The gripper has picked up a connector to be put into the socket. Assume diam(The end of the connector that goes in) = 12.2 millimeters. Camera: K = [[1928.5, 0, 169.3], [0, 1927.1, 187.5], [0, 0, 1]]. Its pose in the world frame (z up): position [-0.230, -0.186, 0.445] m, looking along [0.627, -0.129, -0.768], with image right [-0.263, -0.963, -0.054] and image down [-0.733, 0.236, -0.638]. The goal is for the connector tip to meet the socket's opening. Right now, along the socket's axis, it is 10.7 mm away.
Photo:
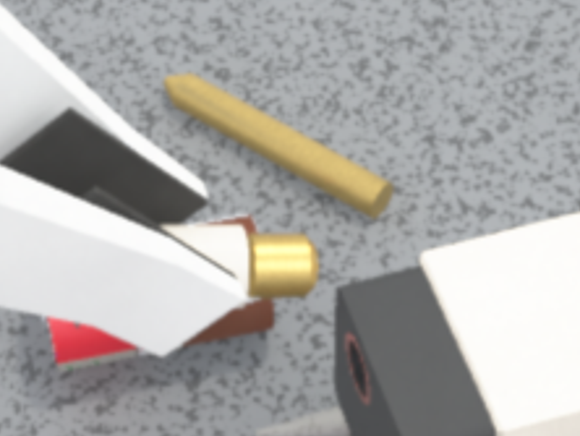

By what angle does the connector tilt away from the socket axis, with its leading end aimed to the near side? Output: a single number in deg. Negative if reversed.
-3
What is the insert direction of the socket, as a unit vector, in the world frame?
[0.00, -1.00, 0.00]
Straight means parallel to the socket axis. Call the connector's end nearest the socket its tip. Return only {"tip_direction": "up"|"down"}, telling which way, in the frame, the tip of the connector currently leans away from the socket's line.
{"tip_direction": "down"}
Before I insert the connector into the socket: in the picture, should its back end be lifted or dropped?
Dropped
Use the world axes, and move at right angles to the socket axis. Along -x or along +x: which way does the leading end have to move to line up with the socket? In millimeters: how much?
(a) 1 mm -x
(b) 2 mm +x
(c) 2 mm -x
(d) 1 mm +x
b
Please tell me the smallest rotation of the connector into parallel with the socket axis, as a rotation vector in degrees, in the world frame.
[-9, 0, 9]
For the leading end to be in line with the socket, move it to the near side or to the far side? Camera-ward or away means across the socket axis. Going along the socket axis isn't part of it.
far side
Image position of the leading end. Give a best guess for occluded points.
(313, 265)
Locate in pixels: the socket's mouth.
(358, 368)
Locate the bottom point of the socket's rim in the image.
(365, 397)
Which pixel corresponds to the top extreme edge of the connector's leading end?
(312, 243)
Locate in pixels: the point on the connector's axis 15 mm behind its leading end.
(235, 266)
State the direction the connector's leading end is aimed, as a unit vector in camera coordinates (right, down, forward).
[0.99, -0.01, 0.15]
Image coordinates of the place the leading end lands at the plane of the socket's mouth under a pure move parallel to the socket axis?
(366, 252)
